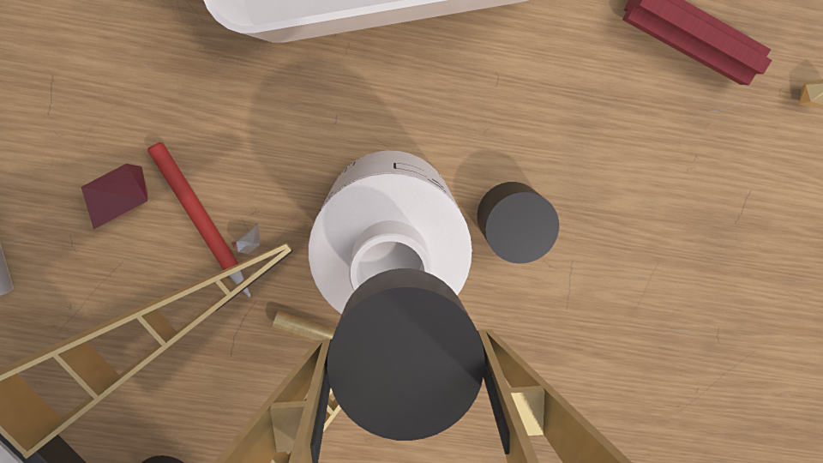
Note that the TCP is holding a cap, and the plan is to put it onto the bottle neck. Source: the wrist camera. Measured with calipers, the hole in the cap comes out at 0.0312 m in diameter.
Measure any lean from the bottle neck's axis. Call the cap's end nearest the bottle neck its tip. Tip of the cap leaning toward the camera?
No

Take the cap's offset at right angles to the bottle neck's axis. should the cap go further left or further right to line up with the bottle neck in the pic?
further left

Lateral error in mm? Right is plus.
3.5 mm

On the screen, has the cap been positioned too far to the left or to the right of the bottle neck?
It has been positioned too far to the right.

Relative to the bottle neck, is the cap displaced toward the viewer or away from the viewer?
Toward the viewer

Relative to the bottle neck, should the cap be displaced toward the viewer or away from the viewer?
Away from the viewer

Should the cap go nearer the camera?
No
